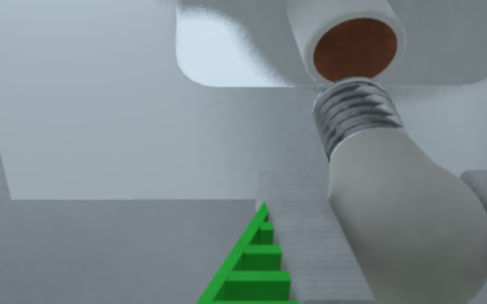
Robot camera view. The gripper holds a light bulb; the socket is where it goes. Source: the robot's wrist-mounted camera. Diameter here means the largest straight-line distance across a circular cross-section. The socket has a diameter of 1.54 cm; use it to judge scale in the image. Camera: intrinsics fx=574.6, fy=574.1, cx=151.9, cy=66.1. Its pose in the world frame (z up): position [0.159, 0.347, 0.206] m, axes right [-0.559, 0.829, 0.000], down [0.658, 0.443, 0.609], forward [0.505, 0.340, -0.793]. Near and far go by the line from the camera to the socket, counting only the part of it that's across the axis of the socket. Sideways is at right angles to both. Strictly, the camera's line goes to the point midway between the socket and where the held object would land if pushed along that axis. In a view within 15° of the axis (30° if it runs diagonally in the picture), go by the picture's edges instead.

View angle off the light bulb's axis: 45 degrees
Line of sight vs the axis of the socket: 40 degrees
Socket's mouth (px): (354, 52)
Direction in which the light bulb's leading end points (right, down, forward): [0.00, -0.61, 0.79]

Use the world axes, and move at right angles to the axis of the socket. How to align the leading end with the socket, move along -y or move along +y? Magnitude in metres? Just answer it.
0.002 m -y
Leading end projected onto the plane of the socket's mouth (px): (339, 79)
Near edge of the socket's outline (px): (342, 22)
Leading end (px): (349, 104)

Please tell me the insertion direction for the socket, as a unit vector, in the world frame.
[0.00, 0.00, -1.00]

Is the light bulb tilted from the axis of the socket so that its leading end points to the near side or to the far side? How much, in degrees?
0 degrees

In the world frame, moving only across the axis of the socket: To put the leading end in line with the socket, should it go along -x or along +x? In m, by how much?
0.006 m -x

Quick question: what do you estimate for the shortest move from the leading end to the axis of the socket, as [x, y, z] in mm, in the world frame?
[-6.3, -2.3, 0.0]

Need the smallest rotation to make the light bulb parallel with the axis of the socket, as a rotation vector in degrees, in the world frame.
[0, 0, 0]

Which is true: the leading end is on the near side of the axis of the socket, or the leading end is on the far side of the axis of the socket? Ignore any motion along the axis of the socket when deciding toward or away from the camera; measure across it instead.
Far side

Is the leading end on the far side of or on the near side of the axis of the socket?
Far side
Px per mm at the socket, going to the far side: 4.1
